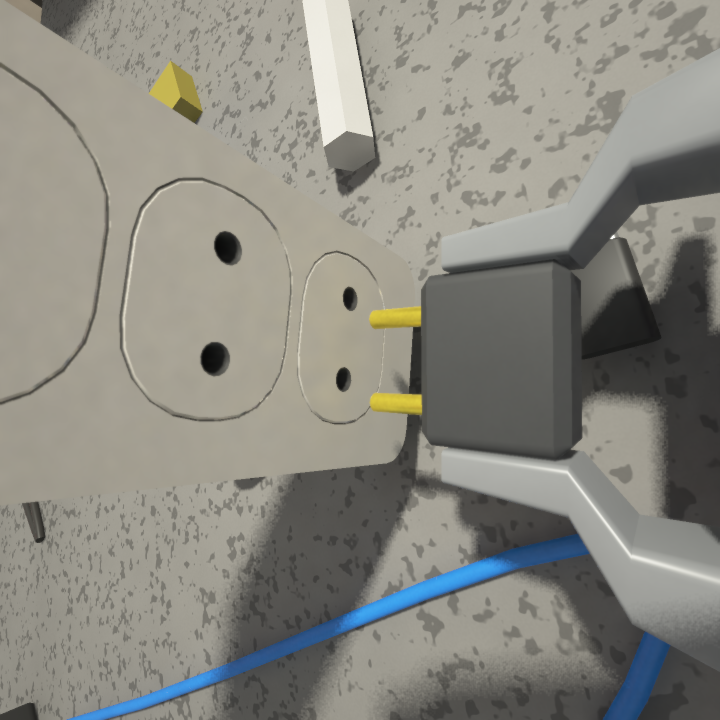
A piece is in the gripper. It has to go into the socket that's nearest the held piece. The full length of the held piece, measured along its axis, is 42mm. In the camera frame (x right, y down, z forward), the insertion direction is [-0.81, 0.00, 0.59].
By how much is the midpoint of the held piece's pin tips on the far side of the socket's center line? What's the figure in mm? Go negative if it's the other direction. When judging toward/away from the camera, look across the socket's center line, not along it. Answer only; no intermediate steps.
3.1
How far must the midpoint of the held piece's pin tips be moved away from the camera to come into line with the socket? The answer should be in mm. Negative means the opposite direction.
-3.1
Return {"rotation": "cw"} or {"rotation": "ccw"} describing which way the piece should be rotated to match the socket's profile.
{"rotation": "cw"}
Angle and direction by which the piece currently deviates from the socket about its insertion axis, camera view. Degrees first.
7.8° counterclockwise
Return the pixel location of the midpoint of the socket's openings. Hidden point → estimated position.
(347, 338)
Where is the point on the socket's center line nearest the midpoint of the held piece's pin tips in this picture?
(365, 338)
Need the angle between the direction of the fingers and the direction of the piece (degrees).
0.8°
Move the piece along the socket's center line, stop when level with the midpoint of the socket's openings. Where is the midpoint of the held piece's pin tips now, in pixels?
(355, 361)
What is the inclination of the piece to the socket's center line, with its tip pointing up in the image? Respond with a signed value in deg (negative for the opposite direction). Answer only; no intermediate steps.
-0.3
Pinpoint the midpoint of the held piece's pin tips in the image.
(373, 361)
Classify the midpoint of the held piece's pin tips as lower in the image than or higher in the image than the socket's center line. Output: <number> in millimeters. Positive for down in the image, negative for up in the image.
5.3
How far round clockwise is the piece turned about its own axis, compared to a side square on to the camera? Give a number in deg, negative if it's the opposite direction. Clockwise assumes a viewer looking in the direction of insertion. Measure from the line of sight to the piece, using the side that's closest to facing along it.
0.2
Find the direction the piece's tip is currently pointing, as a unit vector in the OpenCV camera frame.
[-0.81, 0.01, 0.58]
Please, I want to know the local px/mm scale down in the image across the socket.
4.3
